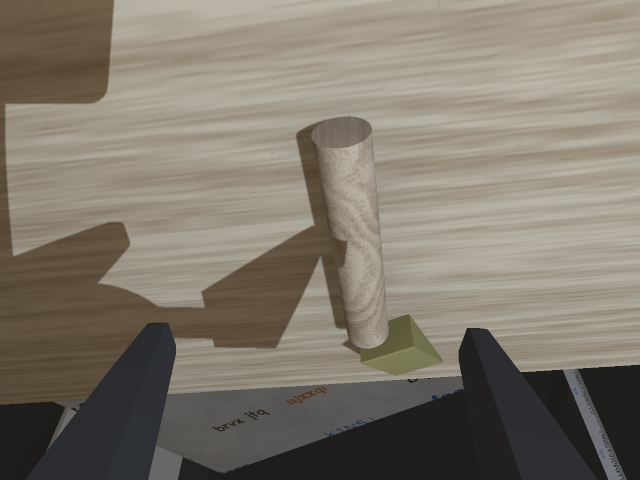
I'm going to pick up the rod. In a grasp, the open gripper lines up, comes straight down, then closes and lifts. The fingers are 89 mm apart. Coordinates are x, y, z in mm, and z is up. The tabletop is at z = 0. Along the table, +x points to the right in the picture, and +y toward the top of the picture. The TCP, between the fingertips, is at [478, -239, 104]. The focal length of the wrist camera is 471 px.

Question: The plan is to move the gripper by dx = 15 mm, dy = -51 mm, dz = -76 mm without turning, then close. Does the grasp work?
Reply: No.

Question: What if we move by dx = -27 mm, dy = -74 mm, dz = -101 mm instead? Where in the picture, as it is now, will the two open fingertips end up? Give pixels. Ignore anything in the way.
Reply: [195, 264] and [350, 267]

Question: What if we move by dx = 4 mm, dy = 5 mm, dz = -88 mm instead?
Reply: [226, 160] and [430, 163]
